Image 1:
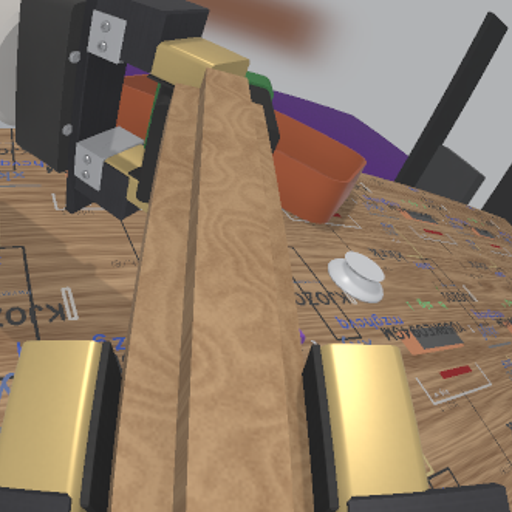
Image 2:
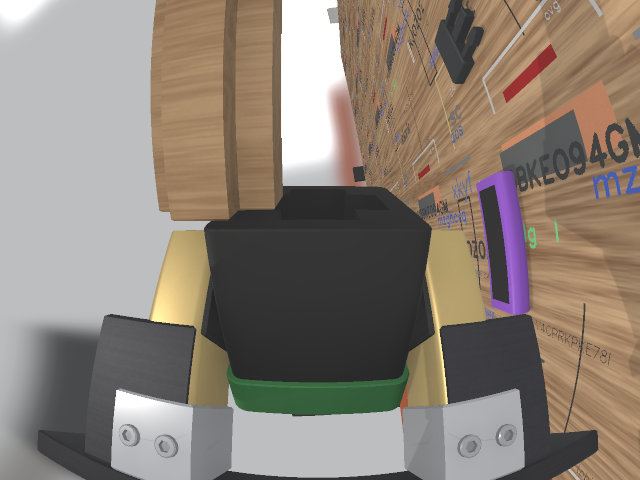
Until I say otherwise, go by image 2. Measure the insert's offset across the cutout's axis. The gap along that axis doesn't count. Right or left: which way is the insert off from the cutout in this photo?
It's off to the left.
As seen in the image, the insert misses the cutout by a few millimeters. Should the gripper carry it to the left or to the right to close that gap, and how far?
To the right, 22 mm
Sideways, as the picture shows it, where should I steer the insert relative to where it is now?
Further right
